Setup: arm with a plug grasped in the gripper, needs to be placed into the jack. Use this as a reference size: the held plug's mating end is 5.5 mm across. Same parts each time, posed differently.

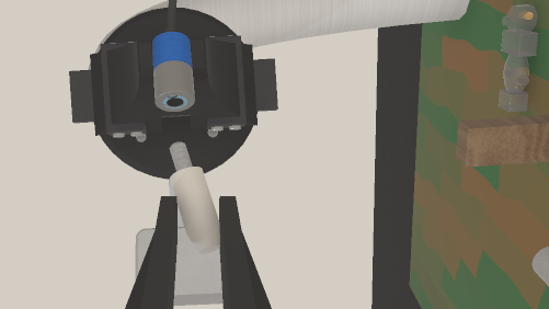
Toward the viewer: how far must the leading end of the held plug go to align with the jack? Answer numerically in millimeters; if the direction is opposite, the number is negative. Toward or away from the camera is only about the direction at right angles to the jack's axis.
2.9

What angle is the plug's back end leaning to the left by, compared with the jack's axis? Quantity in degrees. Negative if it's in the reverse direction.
-12

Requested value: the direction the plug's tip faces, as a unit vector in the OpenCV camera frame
[-0.29, -0.90, 0.32]

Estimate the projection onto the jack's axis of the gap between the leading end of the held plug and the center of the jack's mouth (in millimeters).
14.5

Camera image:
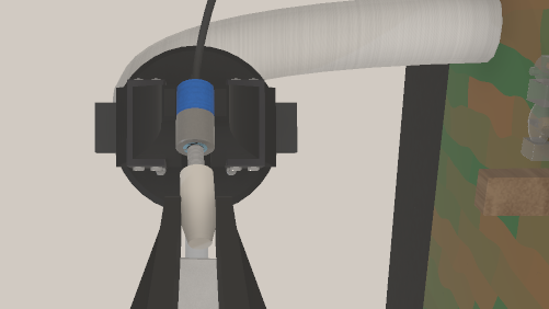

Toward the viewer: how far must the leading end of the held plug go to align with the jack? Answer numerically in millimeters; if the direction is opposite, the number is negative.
-1.5

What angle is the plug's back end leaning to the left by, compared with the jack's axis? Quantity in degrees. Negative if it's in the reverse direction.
-2

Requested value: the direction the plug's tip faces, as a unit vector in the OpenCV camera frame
[-0.04, -0.82, 0.57]

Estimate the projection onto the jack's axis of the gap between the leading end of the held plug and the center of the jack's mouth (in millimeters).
0.7

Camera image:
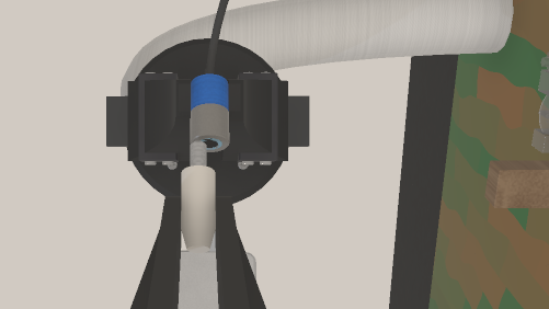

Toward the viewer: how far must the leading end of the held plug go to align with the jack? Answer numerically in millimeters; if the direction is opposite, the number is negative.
-4.1

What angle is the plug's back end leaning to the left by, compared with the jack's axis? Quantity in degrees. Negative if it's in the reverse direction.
0

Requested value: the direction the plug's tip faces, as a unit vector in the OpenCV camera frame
[0.00, -0.91, 0.41]

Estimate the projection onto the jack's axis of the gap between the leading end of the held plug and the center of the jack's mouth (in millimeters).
1.9

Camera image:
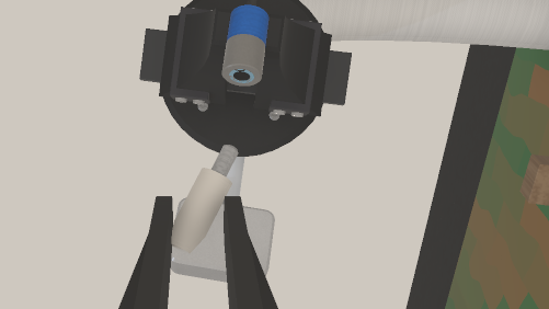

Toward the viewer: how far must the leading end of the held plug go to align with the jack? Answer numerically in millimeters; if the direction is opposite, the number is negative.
4.0

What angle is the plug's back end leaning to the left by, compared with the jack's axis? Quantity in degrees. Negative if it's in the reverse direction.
19

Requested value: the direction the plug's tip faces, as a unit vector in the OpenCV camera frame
[0.45, -0.87, 0.21]

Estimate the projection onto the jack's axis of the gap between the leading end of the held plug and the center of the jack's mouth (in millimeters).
24.7

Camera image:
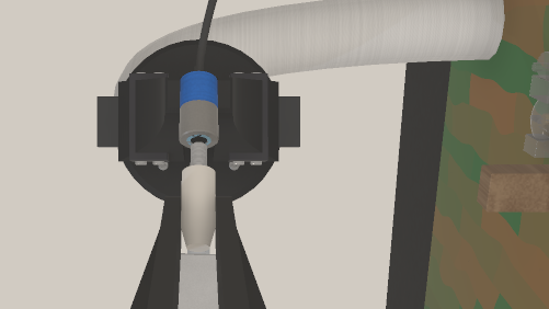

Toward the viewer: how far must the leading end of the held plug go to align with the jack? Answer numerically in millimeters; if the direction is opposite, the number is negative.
-2.0

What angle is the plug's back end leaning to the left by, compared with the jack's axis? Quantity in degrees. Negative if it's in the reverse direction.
0

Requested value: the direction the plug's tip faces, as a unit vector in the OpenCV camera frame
[0.01, -0.89, 0.46]

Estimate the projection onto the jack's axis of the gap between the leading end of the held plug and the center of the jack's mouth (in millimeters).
2.7

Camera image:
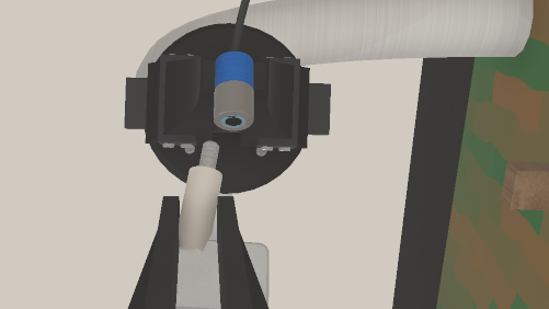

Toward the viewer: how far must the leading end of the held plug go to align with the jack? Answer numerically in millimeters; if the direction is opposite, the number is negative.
0.0

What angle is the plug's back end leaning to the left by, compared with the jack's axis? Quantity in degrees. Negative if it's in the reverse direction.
8

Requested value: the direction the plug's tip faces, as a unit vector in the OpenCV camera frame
[0.18, -0.91, 0.36]

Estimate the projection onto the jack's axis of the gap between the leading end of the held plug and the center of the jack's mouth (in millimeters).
8.5
